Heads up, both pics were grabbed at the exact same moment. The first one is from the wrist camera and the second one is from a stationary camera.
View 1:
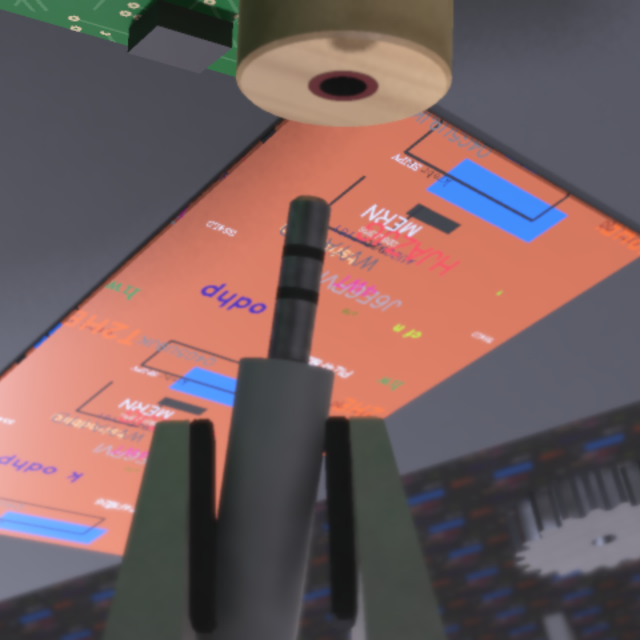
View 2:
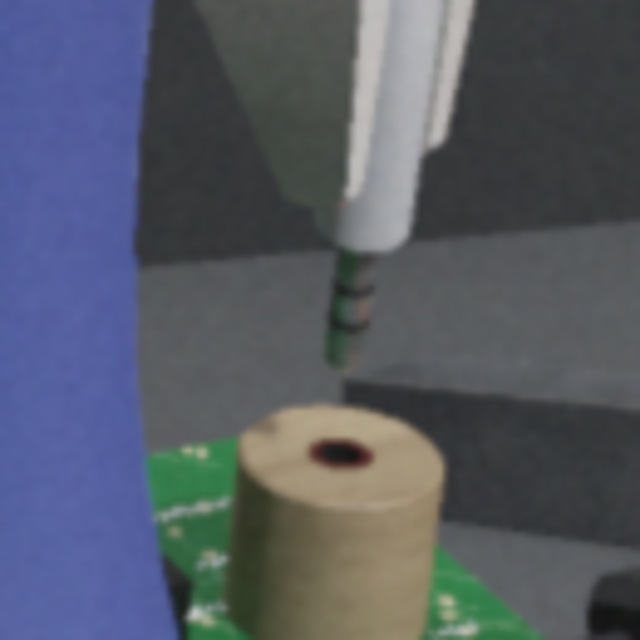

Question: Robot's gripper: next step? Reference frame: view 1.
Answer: Swing the held part's back end 6.3° right and 4.6° towards the camera, pivoting on its tip. Shift the held part 2.3 mm right. Then push it straight in.
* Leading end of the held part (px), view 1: (311, 199)
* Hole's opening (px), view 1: (343, 86)
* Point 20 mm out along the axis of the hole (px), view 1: (335, 320)
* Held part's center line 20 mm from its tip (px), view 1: (276, 438)
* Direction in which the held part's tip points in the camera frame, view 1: [0.14, -0.99, 0.03]
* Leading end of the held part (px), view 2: (341, 362)
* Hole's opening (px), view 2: (340, 454)
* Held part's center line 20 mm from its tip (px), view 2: (370, 164)
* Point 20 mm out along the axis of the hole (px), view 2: (363, 243)
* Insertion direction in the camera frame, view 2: [-0.09, 0.96, 0.27]
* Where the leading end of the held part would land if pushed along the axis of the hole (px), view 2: (330, 465)
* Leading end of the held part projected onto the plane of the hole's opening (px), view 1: (315, 86)
